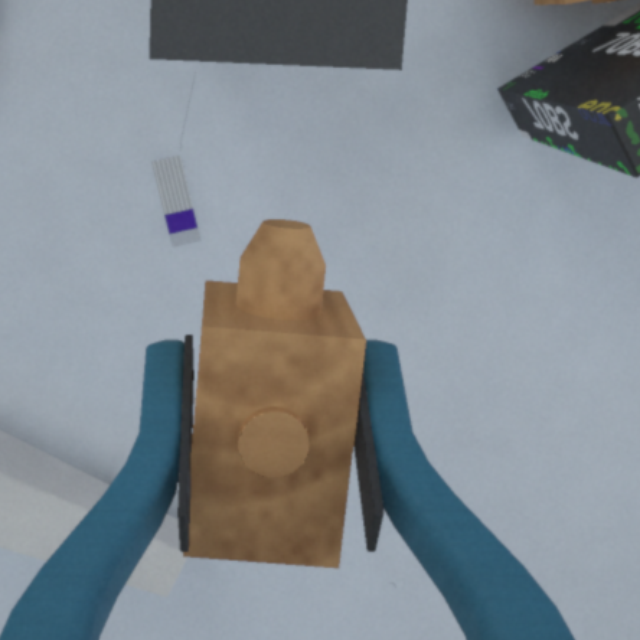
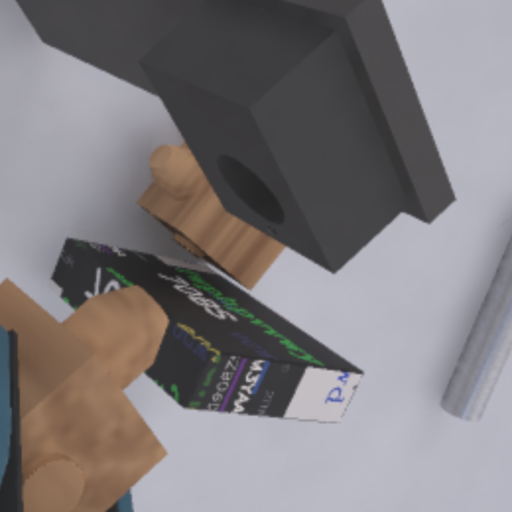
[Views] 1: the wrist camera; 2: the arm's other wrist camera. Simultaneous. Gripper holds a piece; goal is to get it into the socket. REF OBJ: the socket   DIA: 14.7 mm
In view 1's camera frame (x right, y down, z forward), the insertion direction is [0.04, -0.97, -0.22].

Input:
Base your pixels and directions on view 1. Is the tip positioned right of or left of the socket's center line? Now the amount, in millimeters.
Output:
Left, 1 mm
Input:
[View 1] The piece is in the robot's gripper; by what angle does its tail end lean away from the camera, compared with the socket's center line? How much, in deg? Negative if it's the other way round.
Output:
-2
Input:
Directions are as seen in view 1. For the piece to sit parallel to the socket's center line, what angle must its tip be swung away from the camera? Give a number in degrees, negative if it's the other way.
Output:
-2
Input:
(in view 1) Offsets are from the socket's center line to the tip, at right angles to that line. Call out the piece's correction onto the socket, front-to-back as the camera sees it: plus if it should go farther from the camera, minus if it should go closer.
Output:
+5 mm
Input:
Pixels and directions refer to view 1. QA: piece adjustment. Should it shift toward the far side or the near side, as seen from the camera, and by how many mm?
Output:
Far side, 5 mm
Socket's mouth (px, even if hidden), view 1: (300, 62)
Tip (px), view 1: (286, 223)
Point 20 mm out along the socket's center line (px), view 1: (292, 187)
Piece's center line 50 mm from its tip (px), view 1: (257, 517)
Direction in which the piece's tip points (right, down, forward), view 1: [0.08, -0.98, -0.19]
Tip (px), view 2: (151, 303)
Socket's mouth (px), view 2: (250, 189)
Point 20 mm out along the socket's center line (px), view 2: (157, 273)
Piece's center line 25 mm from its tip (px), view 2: (28, 413)
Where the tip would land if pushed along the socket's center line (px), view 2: (269, 196)
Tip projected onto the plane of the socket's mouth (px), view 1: (296, 63)
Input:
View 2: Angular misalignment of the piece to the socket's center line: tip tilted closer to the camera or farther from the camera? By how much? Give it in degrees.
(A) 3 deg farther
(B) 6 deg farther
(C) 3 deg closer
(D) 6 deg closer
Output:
A
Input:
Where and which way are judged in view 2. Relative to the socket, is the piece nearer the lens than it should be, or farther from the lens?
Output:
Nearer
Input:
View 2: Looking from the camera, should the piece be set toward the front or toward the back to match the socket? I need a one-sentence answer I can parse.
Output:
It should be set toward the back.
